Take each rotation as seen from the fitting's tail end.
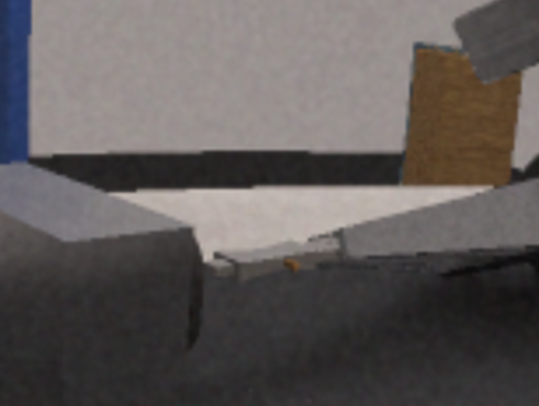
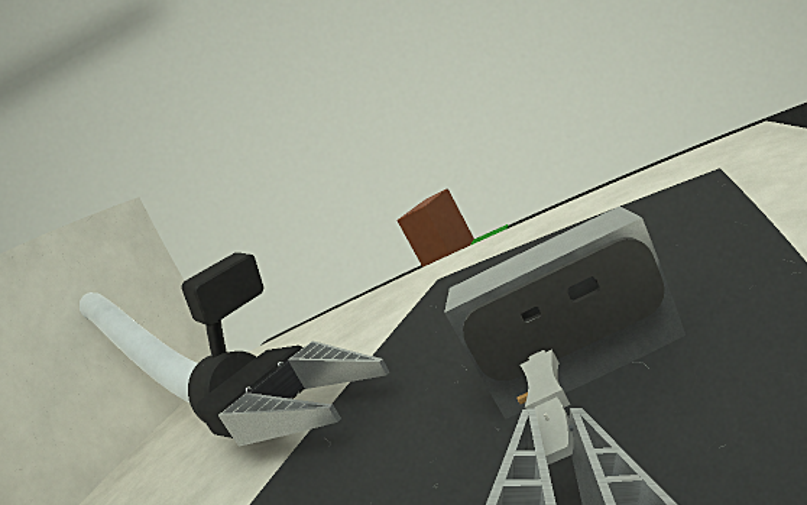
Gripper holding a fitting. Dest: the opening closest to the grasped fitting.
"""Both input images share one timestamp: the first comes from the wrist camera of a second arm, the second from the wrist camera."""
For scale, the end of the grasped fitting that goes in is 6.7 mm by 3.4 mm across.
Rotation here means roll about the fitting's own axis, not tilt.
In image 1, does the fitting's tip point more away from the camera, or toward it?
toward
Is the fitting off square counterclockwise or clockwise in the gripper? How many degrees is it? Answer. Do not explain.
28° counterclockwise
